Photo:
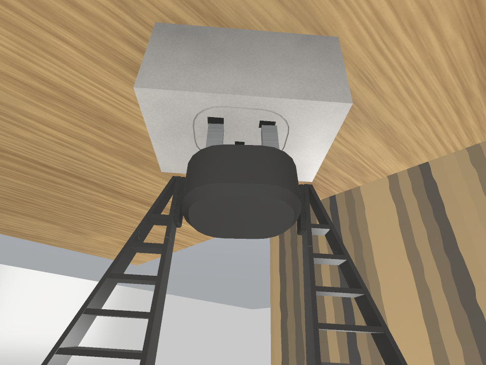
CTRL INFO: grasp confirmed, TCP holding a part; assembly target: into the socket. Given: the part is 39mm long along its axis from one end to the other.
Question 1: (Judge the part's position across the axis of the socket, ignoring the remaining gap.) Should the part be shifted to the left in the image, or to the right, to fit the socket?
It should be shifted to the left.

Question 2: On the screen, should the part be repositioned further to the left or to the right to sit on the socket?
It should be repositioned further to the left.

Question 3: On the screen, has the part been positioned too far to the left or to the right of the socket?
It has been positioned too far to the right.

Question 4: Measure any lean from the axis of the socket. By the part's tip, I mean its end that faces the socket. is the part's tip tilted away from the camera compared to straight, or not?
yes

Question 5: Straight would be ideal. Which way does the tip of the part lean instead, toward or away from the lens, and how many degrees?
Away from the lens, 8°

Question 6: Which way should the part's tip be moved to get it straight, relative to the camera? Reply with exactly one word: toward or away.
toward

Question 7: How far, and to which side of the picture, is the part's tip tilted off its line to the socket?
2° to the left
